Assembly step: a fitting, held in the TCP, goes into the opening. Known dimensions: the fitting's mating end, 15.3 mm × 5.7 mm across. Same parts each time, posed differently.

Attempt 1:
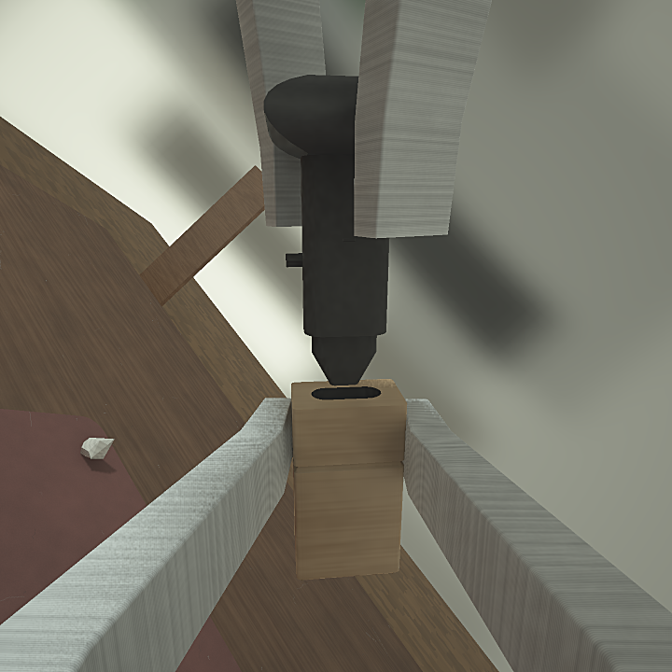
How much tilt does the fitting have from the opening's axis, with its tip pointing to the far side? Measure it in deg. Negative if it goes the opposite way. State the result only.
0
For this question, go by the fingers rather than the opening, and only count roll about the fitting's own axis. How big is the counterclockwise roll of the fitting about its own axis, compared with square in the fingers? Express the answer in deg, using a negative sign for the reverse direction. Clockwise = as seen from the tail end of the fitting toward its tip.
-23
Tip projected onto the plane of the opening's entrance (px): (343, 393)
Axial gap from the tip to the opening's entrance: 2.6 mm

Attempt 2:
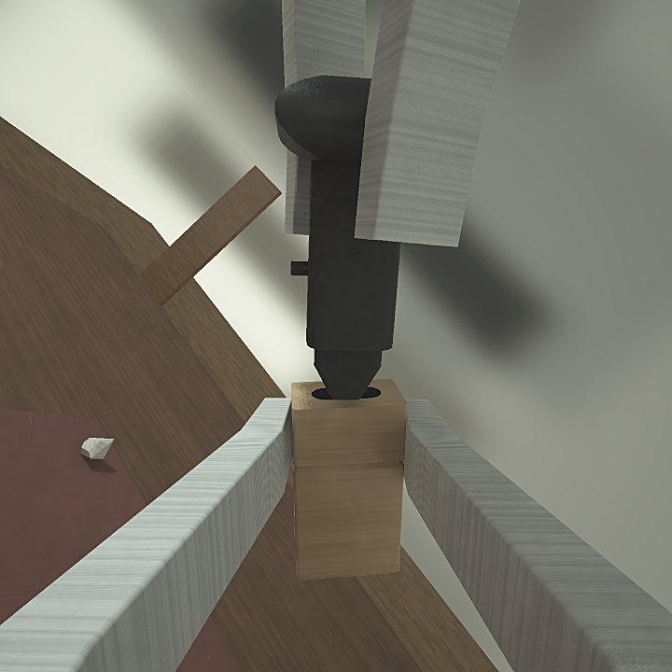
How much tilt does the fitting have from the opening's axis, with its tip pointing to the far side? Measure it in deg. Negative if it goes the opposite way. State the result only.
1
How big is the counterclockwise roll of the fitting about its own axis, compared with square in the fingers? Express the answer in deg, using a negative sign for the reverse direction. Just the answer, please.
-16
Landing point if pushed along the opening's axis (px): (345, 401)
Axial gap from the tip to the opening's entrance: 1.1 mm

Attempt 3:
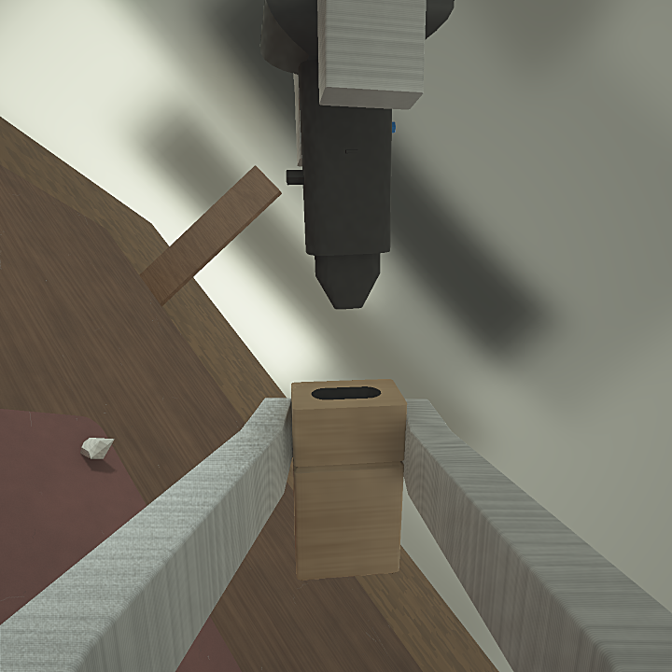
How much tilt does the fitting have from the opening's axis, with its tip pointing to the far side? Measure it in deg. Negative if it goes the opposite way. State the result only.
2
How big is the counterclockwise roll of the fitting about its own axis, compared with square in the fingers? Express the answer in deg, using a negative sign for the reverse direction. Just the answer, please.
0
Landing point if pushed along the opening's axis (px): (347, 387)
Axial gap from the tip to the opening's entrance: 20.4 mm

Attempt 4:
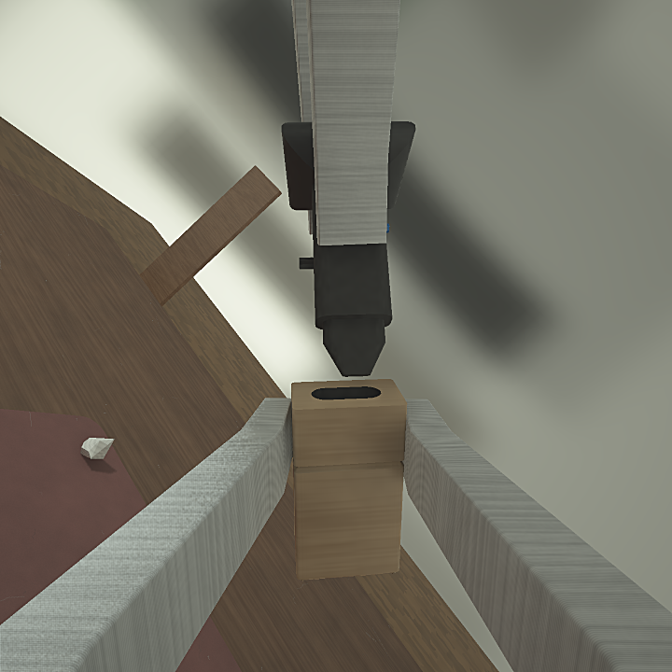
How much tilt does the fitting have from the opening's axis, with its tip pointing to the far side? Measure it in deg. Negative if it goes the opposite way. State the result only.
-33
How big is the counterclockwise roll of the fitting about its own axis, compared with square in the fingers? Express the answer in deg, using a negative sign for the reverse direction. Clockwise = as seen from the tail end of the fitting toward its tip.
-4
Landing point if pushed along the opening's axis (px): (355, 393)
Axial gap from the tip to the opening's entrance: 4.6 mm

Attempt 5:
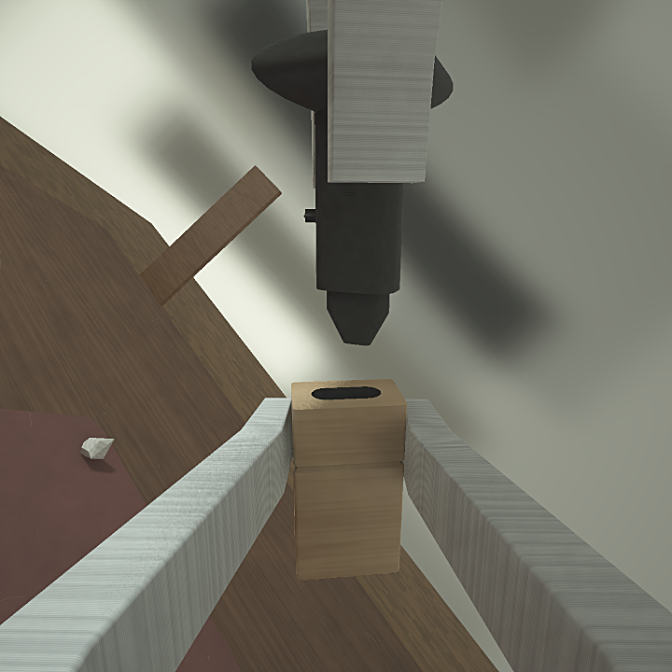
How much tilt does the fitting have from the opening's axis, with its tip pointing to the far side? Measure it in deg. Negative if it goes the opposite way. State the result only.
0
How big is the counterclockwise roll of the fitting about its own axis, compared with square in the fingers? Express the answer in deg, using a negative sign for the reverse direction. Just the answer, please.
-29
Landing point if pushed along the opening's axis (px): (356, 388)
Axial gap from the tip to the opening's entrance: 11.8 mm
